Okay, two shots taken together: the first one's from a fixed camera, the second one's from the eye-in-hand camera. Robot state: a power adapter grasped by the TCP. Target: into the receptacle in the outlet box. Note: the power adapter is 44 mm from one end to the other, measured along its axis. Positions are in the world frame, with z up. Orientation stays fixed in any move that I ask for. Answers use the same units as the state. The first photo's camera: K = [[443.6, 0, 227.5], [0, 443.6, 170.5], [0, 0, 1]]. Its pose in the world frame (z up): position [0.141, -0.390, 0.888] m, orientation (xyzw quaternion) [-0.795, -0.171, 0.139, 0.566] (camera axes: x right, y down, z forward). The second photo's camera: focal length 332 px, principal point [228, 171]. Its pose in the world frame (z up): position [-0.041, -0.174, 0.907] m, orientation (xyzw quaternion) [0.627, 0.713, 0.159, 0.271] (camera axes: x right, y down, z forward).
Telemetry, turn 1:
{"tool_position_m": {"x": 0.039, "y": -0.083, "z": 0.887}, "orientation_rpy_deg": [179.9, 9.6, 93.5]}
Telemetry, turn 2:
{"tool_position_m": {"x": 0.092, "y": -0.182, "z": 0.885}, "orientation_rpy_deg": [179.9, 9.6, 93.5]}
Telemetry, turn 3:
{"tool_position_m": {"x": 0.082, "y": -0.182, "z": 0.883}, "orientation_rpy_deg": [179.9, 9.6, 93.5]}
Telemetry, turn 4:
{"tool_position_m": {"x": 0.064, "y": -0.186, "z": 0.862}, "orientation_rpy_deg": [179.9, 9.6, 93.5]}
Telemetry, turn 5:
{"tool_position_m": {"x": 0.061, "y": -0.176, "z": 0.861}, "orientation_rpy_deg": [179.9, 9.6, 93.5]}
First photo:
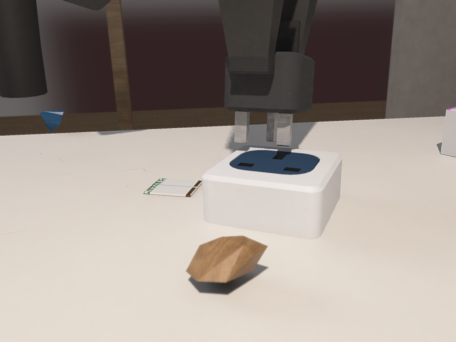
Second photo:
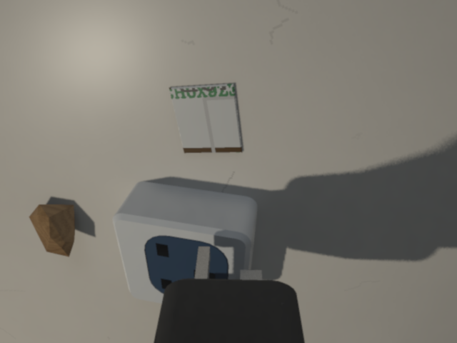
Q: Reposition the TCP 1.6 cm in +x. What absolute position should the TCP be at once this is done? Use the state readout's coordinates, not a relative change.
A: {"x": 0.077, "y": -0.176, "z": 0.861}

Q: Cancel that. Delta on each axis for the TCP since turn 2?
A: {"x": -0.031, "y": 0.006, "z": -0.024}

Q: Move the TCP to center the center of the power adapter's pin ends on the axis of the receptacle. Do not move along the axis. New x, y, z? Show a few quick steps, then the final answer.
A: Now at {"x": 0.061, "y": -0.176, "z": 0.861}
Move by {"x": 0.010, "y": -0.018, "z": 0.000}
x: 0.061 + 0.010 = 0.071
y: -0.176 - 0.018 = -0.194
z: 0.861 + 0.000 = 0.861
Answer: {"x": 0.071, "y": -0.194, "z": 0.861}
